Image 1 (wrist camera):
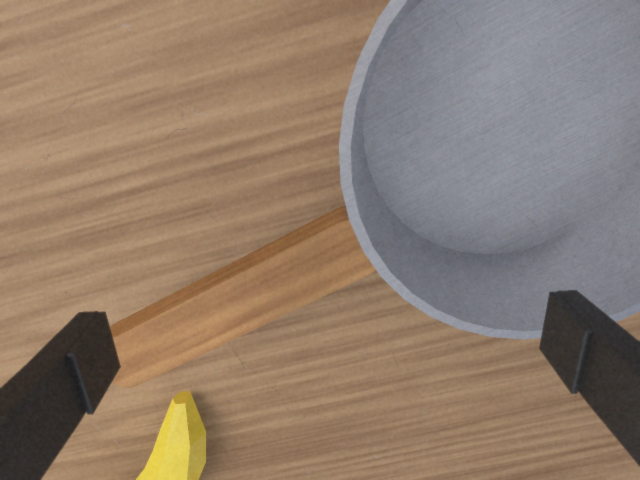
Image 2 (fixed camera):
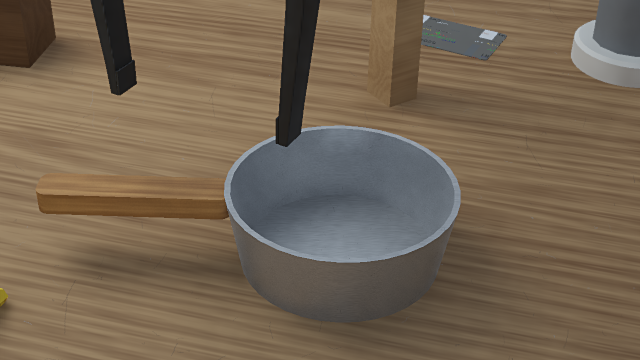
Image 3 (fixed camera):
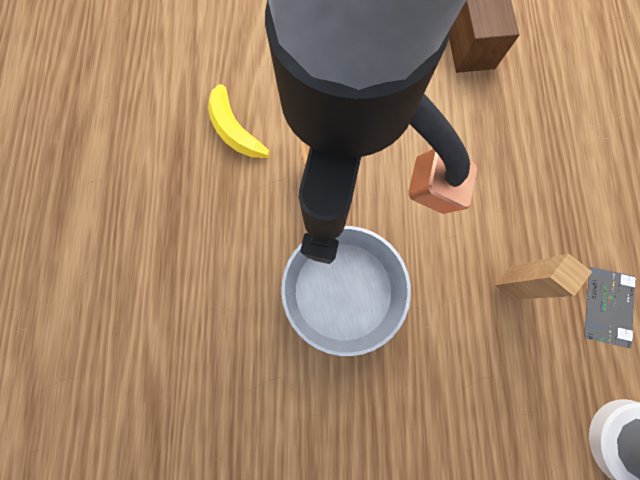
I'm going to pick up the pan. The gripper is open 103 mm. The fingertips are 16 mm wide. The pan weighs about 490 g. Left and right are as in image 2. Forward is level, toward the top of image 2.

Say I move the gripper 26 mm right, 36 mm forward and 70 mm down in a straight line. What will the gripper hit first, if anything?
Nothing
